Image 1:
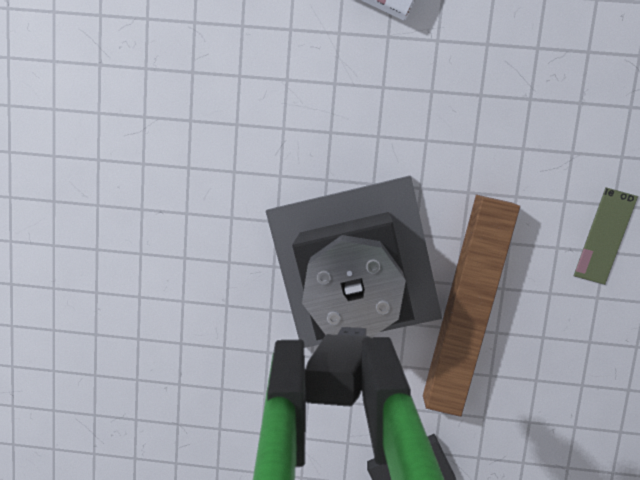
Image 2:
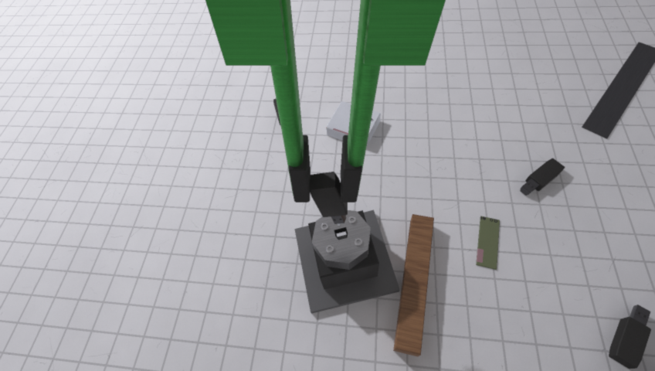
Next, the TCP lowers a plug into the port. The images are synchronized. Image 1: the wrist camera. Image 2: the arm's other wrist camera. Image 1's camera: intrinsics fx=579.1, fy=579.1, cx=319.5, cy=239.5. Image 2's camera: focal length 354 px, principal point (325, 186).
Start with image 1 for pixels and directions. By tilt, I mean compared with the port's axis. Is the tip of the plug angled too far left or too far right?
Too far right

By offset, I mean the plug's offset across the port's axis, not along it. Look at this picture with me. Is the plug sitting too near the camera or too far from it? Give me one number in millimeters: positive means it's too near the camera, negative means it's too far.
-5.8 mm

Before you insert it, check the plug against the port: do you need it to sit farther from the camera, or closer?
Closer

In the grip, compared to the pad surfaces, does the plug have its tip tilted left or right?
Right
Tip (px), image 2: (339, 218)
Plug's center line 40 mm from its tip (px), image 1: (329, 386)
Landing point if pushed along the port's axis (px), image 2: (342, 241)
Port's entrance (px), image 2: (341, 233)

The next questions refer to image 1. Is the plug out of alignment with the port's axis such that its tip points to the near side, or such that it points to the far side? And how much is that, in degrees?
Far side, 1°
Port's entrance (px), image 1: (353, 290)
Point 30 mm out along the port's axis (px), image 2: (338, 214)

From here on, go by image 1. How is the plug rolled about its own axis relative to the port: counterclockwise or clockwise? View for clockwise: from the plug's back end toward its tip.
Clockwise

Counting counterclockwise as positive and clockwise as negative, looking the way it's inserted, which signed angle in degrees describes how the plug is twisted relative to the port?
-13°
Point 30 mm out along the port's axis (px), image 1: (352, 313)
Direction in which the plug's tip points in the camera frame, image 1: [0.21, -0.14, 0.97]
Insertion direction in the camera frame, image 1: [0.07, -0.17, 0.98]
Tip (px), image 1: (354, 338)
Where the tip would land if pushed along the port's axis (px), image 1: (355, 304)

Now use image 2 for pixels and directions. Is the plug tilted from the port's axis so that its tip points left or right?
Right

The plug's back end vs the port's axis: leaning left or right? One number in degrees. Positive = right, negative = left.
-8
